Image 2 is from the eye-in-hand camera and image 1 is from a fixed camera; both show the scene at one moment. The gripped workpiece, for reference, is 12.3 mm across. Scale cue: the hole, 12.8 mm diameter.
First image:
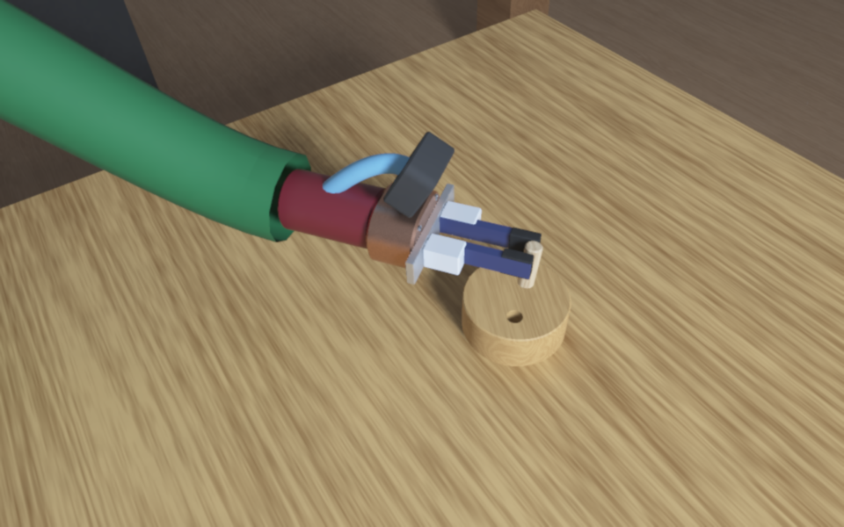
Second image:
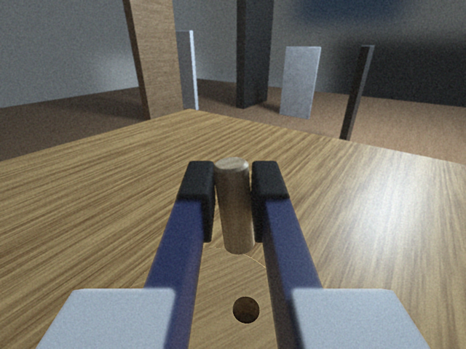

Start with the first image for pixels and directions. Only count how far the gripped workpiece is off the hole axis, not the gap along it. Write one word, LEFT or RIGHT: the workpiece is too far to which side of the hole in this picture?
RIGHT
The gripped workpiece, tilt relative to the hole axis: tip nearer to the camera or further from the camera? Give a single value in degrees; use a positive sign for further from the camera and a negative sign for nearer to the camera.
-5.0
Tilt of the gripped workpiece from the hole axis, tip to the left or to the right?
Left
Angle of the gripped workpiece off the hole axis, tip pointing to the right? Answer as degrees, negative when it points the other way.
-4.6
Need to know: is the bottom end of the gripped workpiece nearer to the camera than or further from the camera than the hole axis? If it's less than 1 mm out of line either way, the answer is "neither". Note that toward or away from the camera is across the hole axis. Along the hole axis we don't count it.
Further
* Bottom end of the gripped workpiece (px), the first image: [525, 283]
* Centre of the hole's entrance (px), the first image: [514, 316]
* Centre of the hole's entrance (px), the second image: [246, 309]
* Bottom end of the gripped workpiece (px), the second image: [239, 245]
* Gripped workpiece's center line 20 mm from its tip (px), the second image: [234, 204]
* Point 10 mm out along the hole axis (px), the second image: [246, 296]
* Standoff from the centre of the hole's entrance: 37.4 mm
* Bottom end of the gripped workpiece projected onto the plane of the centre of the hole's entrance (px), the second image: [238, 300]
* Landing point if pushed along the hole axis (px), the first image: [521, 314]
